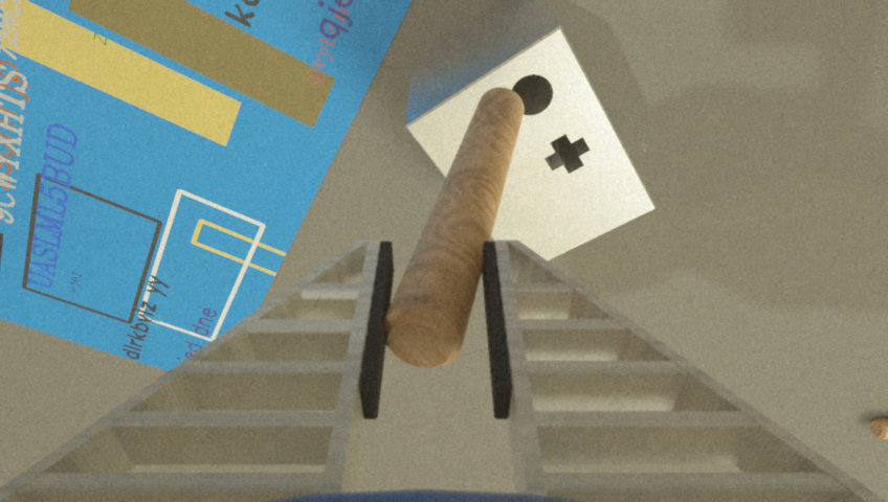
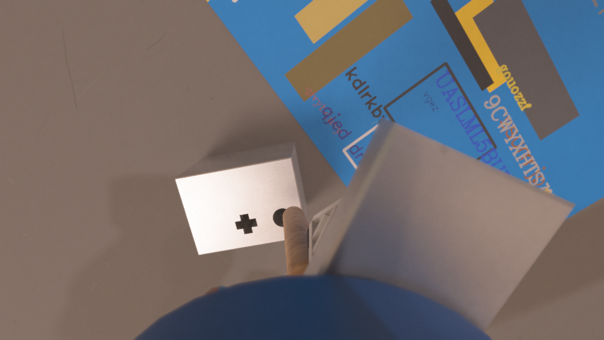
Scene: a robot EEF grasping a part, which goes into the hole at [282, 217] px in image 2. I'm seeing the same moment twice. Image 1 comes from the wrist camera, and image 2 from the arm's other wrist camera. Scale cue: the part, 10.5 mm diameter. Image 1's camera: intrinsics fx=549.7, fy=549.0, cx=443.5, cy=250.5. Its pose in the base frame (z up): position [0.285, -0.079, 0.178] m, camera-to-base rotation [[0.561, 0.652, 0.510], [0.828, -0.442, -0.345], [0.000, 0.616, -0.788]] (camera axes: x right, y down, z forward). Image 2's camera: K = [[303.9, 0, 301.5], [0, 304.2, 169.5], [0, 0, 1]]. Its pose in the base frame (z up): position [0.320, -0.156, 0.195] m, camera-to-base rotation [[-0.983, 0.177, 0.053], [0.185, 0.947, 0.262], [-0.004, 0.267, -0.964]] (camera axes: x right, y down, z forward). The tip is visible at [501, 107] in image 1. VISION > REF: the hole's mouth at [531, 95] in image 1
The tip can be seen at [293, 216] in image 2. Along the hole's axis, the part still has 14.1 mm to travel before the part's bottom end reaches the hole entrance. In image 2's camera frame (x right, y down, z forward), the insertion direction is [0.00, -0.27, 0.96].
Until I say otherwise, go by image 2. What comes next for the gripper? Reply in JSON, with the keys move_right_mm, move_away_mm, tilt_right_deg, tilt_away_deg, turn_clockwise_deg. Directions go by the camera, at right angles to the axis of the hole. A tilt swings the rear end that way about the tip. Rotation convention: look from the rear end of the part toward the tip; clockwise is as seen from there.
{"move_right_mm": -5.4, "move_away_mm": 7.7, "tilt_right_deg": -3, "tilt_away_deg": 12, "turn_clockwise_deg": 0}
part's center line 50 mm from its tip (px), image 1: [457, 233]
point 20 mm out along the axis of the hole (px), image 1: [542, 130]
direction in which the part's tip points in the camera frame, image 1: [0.22, -0.60, 0.77]
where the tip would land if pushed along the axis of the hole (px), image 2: [294, 205]
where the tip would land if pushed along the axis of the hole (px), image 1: [496, 84]
